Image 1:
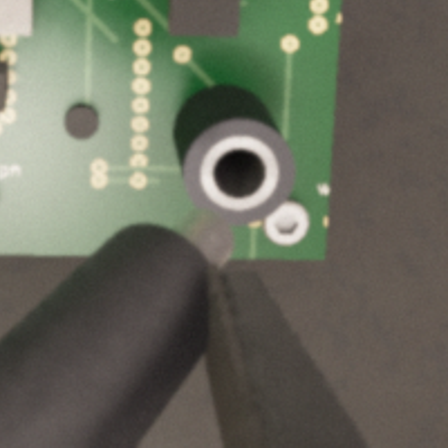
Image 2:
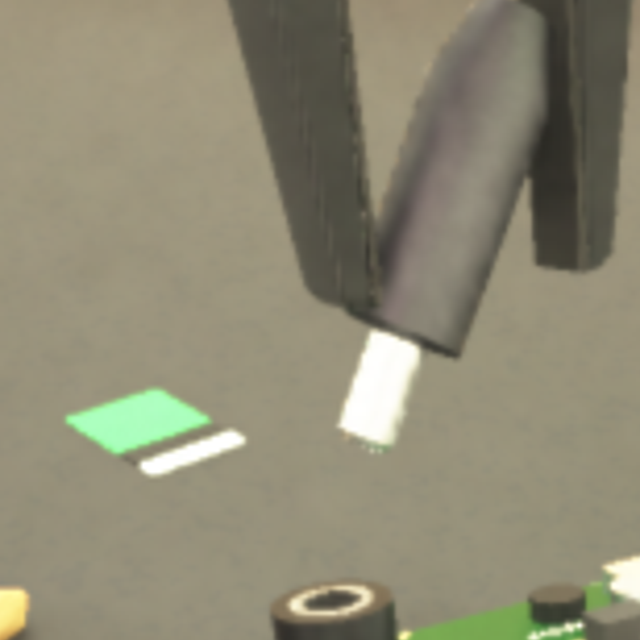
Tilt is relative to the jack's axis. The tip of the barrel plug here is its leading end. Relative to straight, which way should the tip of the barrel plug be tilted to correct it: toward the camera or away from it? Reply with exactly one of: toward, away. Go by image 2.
away
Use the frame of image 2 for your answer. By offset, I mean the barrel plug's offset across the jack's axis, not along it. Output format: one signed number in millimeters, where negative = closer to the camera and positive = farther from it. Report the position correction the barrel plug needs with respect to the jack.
-1
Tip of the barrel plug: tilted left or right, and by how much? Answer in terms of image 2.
Left by 28°
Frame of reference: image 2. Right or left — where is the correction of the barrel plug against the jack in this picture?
Left
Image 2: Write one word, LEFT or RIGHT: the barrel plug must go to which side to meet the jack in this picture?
LEFT
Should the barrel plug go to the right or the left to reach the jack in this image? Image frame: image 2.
The left
